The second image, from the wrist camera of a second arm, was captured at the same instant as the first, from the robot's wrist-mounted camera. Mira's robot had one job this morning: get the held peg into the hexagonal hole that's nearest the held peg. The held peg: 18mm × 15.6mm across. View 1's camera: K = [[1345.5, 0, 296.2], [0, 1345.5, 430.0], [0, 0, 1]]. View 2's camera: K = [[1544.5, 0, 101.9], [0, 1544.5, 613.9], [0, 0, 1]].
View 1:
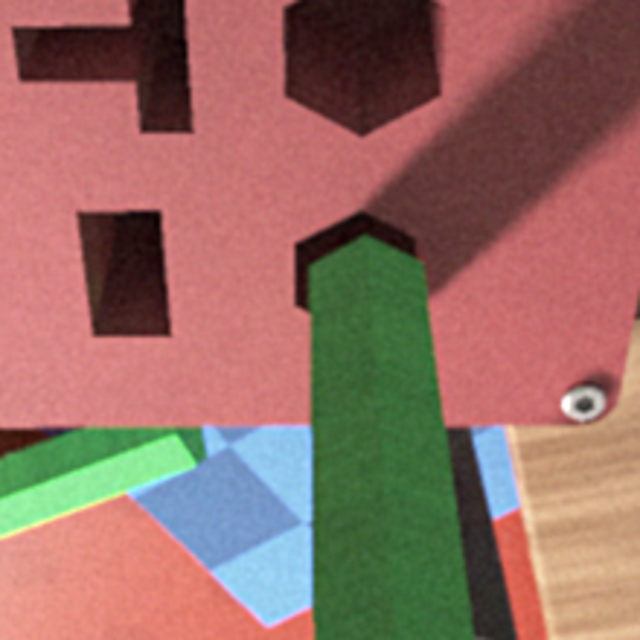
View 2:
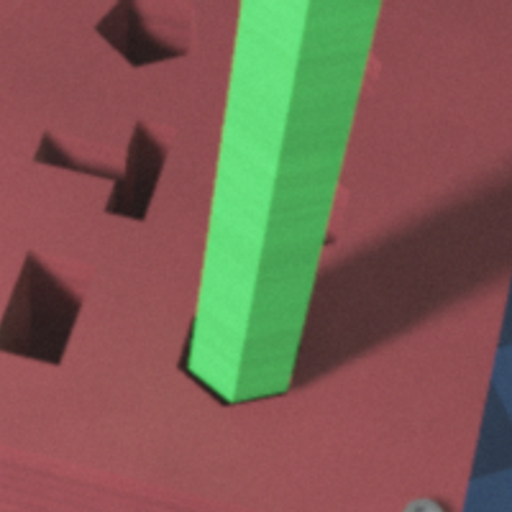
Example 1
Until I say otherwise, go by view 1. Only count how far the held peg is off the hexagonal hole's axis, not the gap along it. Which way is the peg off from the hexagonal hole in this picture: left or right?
right

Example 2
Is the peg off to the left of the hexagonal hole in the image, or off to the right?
It's off to the right.

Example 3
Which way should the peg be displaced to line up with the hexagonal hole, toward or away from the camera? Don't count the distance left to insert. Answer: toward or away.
toward
